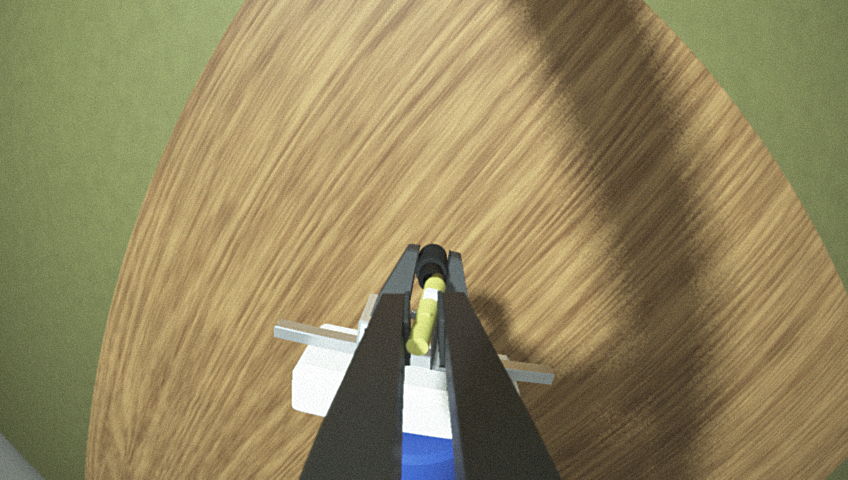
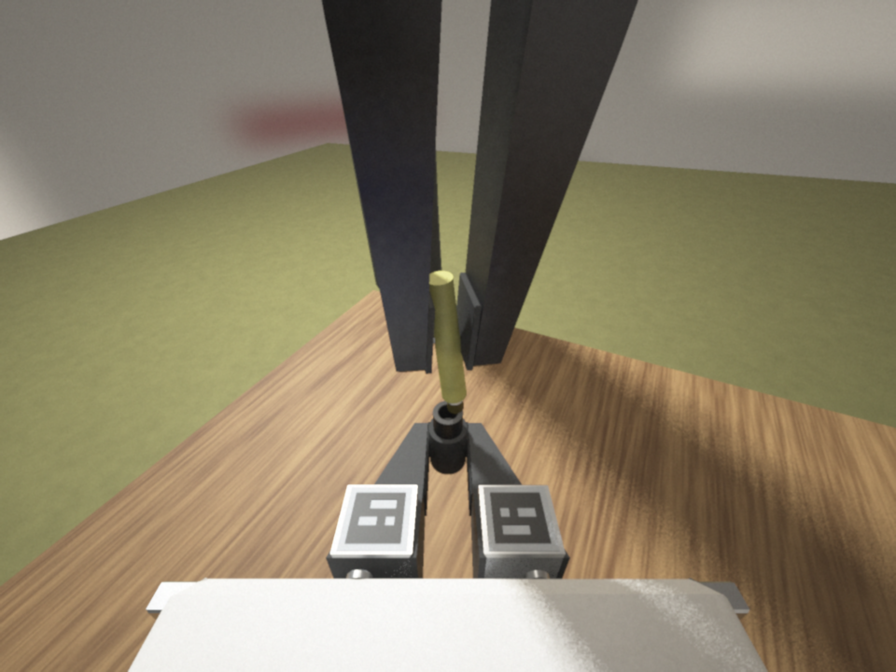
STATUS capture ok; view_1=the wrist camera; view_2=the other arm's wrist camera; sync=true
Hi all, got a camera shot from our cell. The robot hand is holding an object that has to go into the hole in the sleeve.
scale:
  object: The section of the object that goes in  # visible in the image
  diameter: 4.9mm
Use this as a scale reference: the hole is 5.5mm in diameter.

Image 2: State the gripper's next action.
Tilt the object's tail end 5.5 degrees right, pivoting on its tip. Move the object 2.4 mm left and 1.5 mm closer to the camera. Then push it straight in.
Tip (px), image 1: [437, 279]
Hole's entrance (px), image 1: [430, 281]
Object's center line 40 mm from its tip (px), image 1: [419, 338]
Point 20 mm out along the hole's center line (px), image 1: [427, 306]
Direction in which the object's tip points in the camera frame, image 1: [0.12, -0.34, 0.93]
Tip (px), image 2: [455, 407]
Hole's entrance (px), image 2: [448, 412]
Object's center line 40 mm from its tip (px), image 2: [441, 295]
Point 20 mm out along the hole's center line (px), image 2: [448, 362]
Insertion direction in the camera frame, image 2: [0.00, 0.78, 0.62]
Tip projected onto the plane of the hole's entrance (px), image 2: [455, 408]
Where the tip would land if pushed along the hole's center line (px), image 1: [437, 278]
